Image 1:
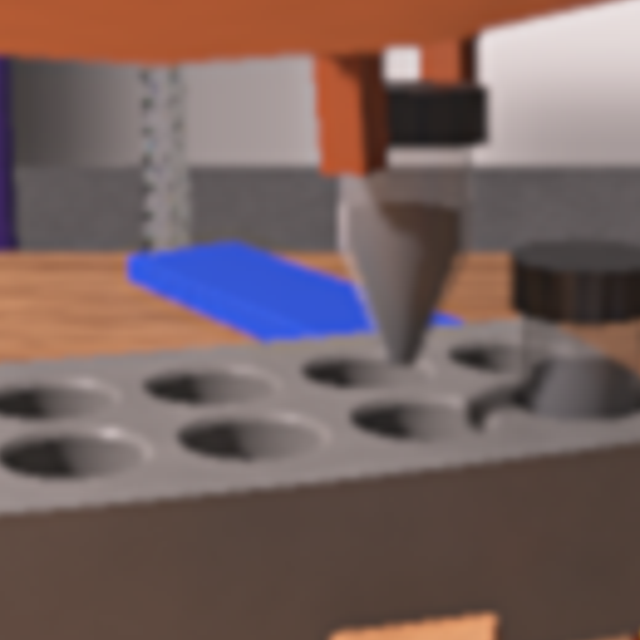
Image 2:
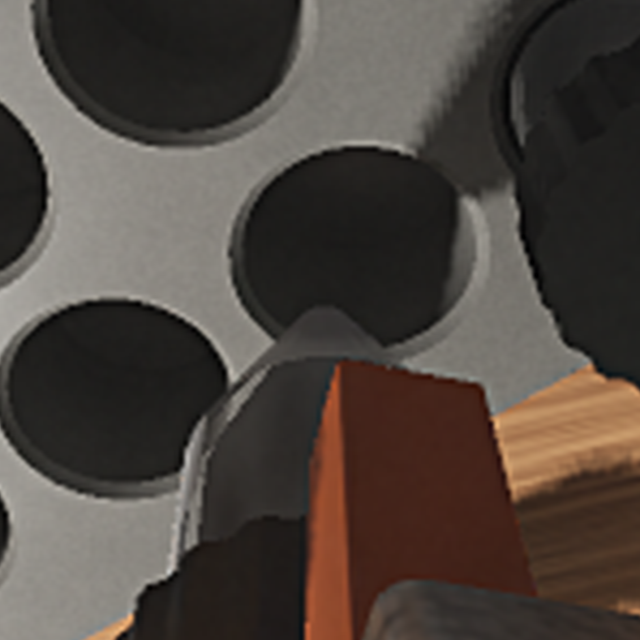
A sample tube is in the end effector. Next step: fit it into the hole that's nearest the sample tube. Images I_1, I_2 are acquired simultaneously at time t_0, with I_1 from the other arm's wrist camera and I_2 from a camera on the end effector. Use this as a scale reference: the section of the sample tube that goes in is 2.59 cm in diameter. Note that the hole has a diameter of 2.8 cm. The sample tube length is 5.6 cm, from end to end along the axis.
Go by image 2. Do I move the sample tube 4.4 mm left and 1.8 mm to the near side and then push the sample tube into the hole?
Not yet. That move goes the wrong way. Swing the sample tube's back end 2° to the far side, pivoting on its leading end. Shift the sample tube 4.4 mm right and 1.8 mm to the near side. Then push it straight in.
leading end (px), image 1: (401, 362)
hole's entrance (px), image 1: (423, 417)
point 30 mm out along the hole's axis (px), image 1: (425, 274)
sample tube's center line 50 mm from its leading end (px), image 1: (408, 115)
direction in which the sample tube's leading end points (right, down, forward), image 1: [-0.01, 0.99, 0.17]
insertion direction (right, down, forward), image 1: [0.02, 0.98, 0.20]
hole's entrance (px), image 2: (359, 258)
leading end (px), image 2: (323, 332)
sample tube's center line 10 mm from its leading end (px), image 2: (325, 389)
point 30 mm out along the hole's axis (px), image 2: (371, 431)
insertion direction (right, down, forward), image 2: [-0.01, -0.35, 0.94]
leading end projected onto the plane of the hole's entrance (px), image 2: (323, 272)
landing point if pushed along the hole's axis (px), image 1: (401, 418)
